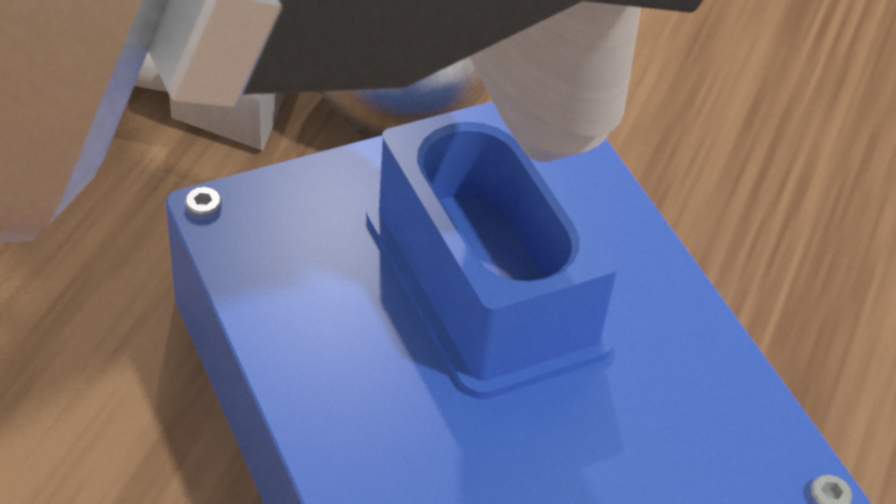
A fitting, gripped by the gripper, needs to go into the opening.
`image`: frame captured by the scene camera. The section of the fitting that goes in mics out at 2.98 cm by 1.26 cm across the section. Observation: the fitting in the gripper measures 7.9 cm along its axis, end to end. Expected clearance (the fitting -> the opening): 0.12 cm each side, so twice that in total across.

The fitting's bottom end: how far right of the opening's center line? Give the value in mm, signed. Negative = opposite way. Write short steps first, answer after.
Tip at (530, 131), opening at (496, 198)
Gap along the axis ≈ 12.1 mm
Pushed straight in, it lands at (521, 189)
Its miss has a component of 23.9 px right
Scale that way ≈ 6.66 px/mm
Offset = 23.9 / 6.66 = 3.6 mm
Answer: 3.6

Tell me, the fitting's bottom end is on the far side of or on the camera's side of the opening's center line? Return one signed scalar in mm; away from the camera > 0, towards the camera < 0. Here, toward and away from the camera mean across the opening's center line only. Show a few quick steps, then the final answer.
Tip at (530, 131), opening at (496, 198)
Gap along the axis ≈ 12.1 mm
Pushed straight in, it lands at (521, 189)
Its miss has a component of 11.7 px away from the camera
Scale that way ≈ 4.76 px/mm
Offset = 11.7 / 4.76 = 2.5 mm
Answer: 2.5

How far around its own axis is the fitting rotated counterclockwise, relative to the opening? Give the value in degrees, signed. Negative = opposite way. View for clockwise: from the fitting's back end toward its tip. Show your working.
Across its tip, its midline runs from (513, 136) to (547, 126)
Matched to the opening, that would run from (513, 136) to (547, 126)
So it's rolled about 0°
Answer: 0

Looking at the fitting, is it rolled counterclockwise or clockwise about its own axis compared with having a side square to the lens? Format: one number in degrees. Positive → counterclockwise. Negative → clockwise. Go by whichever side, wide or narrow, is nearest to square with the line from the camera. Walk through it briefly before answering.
Across its tip, its midline runs from (513, 136) to (547, 126)
Square to the camera, that would run from (511, 129) to (550, 133)
So it's rolled about 31° counterclockwise
Answer: 31

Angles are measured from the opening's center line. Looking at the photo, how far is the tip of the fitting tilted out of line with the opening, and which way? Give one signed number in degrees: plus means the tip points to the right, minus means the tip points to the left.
2°

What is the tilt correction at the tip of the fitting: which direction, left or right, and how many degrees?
Left, 2°

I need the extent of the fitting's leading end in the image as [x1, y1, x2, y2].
[500, 102, 561, 161]

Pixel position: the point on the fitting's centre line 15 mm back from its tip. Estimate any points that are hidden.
(539, 52)

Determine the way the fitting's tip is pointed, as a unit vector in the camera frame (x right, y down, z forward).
[-0.04, 0.67, 0.74]
